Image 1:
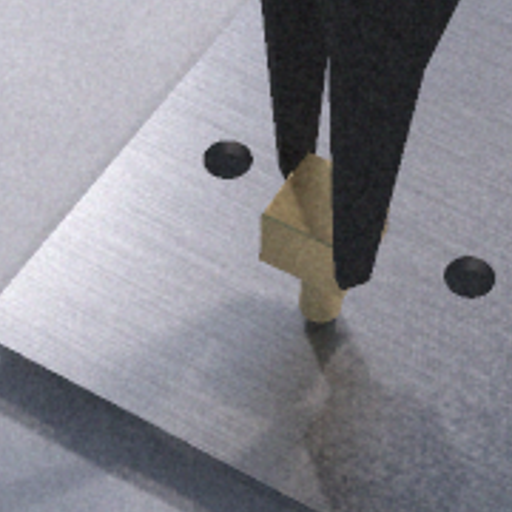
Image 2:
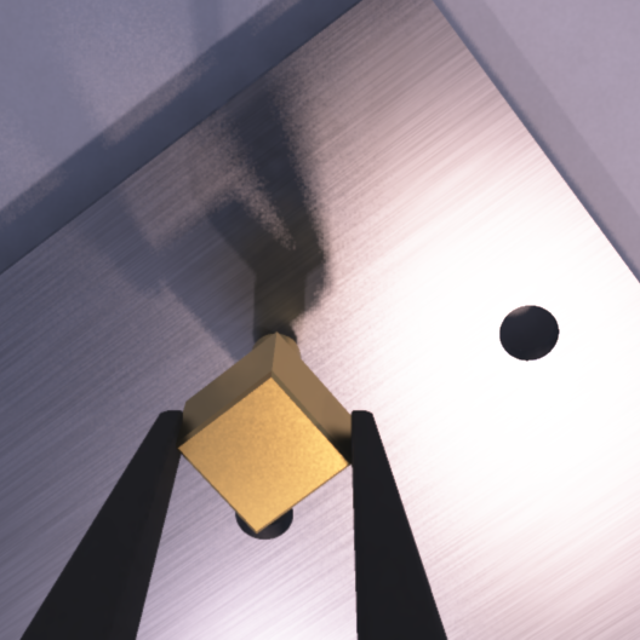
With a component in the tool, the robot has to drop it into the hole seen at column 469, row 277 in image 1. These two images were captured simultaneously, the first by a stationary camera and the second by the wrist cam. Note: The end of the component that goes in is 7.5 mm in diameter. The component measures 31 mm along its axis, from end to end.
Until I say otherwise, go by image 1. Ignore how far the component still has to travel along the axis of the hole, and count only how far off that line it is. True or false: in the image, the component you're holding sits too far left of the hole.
True

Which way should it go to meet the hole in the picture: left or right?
Right

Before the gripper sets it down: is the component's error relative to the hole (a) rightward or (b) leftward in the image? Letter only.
b

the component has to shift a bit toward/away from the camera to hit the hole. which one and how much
away, 11 mm

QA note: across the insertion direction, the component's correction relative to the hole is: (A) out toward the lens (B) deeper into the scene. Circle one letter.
B

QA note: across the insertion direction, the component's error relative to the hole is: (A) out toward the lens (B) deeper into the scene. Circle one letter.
A
